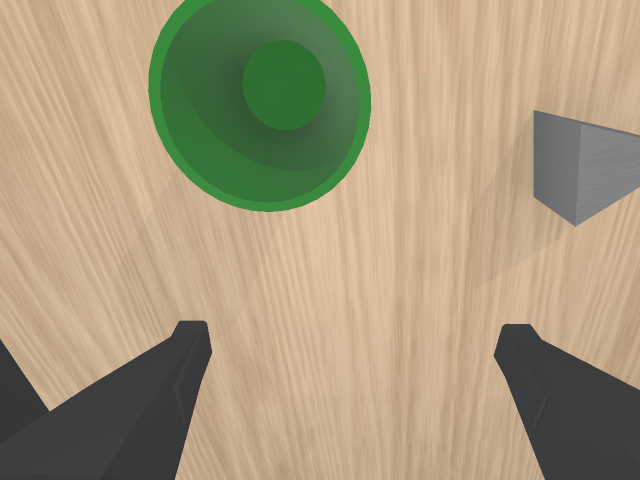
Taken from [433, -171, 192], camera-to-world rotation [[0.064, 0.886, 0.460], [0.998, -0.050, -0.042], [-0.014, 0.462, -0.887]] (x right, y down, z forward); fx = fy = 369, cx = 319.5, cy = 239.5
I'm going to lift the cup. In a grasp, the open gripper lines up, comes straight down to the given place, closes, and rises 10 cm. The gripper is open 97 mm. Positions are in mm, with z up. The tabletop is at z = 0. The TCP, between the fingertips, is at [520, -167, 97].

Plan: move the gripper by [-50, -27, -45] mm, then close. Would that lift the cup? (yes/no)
yes

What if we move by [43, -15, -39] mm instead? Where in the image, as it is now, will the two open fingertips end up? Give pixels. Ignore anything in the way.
[219, 350] and [417, 352]

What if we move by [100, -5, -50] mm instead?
[259, 408] and [426, 411]
